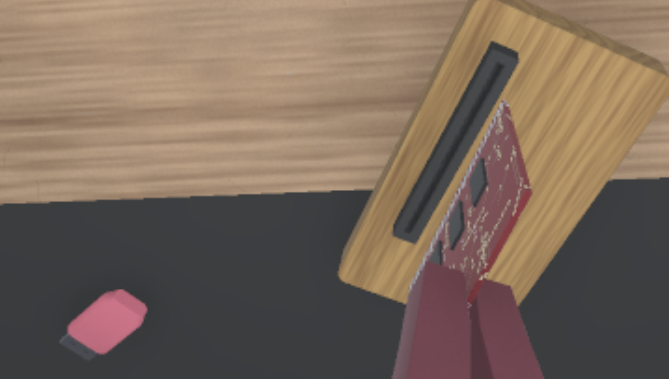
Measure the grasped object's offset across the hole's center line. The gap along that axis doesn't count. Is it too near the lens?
No

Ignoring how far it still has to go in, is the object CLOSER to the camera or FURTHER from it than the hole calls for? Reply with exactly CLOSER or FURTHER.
FURTHER

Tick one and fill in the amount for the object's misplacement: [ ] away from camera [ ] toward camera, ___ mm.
Away from camera, 4.9 mm

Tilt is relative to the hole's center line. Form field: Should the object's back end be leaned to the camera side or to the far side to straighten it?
The back end should be leaned 6° to the far side.

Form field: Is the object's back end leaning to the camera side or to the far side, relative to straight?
The back end leans 6° to the camera side.

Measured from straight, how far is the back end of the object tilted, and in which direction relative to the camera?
6°, toward the camera

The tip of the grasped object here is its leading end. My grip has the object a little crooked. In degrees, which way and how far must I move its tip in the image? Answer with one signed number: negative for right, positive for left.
-3°

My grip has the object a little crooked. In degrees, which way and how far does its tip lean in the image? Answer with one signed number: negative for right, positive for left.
3°

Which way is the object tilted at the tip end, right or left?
Left

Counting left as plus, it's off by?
-1.8 mm

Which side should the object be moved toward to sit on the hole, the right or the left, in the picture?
left

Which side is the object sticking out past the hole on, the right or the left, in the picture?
right
